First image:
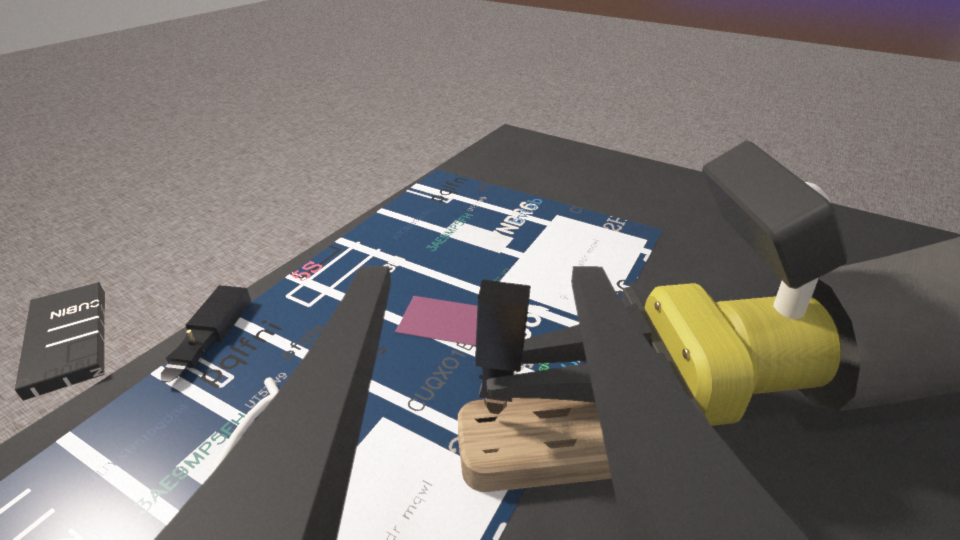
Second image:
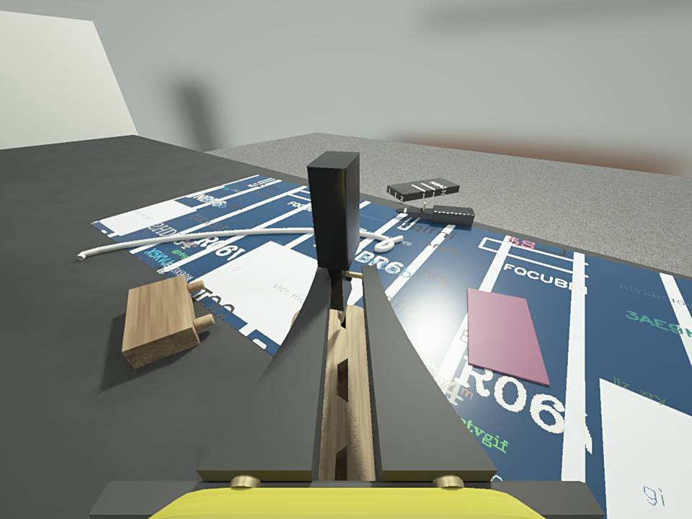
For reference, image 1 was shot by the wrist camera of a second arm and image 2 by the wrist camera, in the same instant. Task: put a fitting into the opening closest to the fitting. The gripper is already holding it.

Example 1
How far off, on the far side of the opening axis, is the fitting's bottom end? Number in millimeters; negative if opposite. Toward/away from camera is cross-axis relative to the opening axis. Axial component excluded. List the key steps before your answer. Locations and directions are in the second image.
The second image: lower end at (342, 319), opening at (343, 320)
The first image: lower end at (494, 413), opening at (486, 419)
Let g be the gap along the axis, d the offset away from the second image's camera, and s the offset to the right in the second image
s ≈ -0.3 mm
In the second image it looks 0.7 mm out along the axis: 0.7 g + 0.71 d = 0.7
In the first image it looks 4.2 mm across the axis (right is positive): -0.99 d - 0.17 s = 4.2
Solving: g = 5.3 mm, d = -4.2 mm
Answer: -4.2

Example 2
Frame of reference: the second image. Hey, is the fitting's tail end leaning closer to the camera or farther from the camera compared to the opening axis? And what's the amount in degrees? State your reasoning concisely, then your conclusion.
Lower end at (342, 319)
50 mm back along its center line: (338, 237)
If it were straight, that would be at (340, 235)
The difference has a component of 1.7 px closer to the camera
At about 1.1 px/mm, that's 1.7 / 1.1 = 1.5 mm
Its tail end leans asin(1.5 / 50) = 2° that way, so its lower end points farther from the camera
Answer: Closer, 2°

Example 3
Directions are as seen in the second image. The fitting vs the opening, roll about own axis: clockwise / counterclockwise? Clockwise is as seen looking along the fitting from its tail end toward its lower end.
Clockwise

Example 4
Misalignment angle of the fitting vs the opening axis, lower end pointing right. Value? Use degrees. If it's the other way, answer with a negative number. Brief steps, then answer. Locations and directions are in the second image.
Lower end at (342, 319)
50 mm back along its center line: (338, 237)
If it were straight, that would be at (340, 235)
The difference has a component of 2.0 px left
At about 2.34 px/mm, that's 2.0 / 2.34 = 0.9 mm
Its tail end leans asin(0.9 / 50) = 1° that way, so its lower end points right
Answer: 1
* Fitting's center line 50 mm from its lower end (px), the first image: (500, 345)
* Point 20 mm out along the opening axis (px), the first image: (486, 394)
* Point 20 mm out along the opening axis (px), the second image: (342, 292)
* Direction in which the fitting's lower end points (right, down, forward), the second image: [0.02, 0.81, 0.58]
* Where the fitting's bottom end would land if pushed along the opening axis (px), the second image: (342, 326)
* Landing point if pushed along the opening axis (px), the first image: (494, 419)
